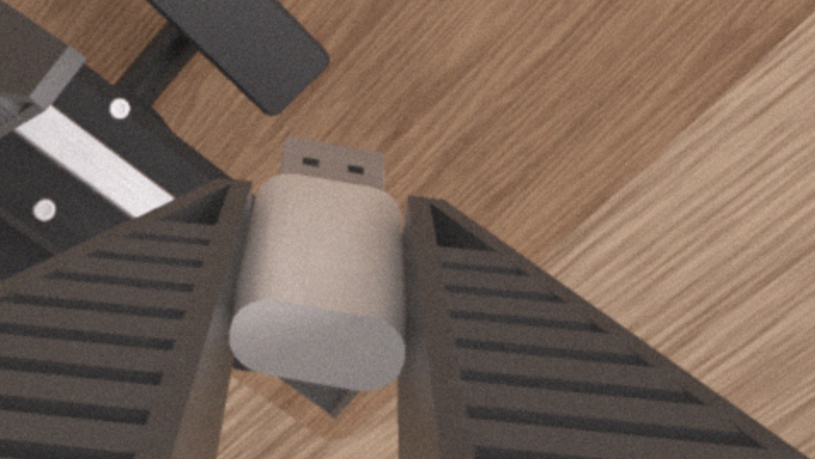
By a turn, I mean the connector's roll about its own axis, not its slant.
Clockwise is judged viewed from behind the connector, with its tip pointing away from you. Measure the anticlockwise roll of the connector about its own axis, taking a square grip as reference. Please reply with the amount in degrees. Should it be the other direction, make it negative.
-5
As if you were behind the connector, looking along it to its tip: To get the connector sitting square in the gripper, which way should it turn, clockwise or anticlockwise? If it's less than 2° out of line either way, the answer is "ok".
anticlockwise
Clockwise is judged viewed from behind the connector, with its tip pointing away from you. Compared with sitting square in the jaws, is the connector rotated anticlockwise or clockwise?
clockwise
